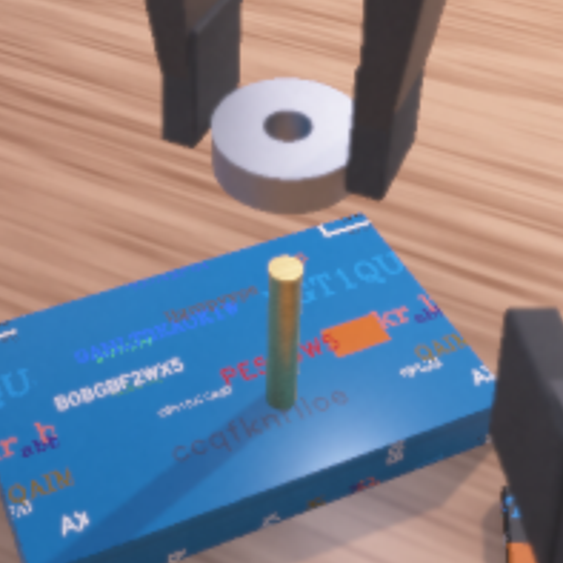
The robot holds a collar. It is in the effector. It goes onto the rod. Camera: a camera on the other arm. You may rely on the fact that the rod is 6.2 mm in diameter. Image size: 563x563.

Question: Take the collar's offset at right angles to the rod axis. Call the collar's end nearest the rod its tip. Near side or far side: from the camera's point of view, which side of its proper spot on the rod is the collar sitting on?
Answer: Near side
